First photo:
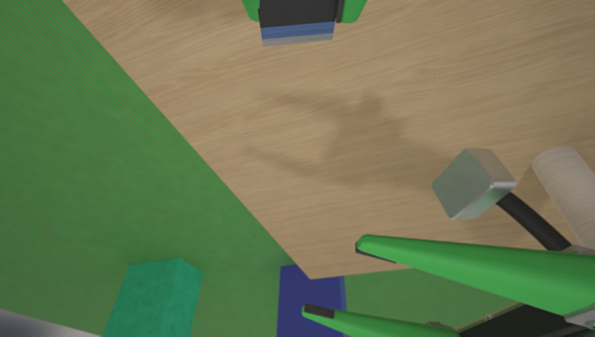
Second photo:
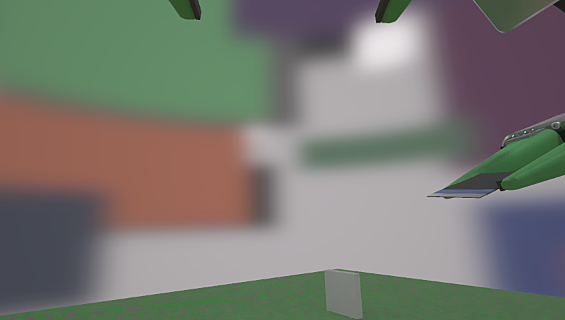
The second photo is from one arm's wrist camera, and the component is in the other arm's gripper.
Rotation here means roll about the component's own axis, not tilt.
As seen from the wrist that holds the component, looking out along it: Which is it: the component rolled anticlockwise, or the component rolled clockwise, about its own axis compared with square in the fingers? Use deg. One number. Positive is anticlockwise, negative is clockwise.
7.9
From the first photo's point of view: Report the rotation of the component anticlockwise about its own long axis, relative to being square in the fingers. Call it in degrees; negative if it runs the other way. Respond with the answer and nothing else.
7.9
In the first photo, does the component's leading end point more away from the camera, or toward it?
Away
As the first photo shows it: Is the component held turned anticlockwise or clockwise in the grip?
Anticlockwise
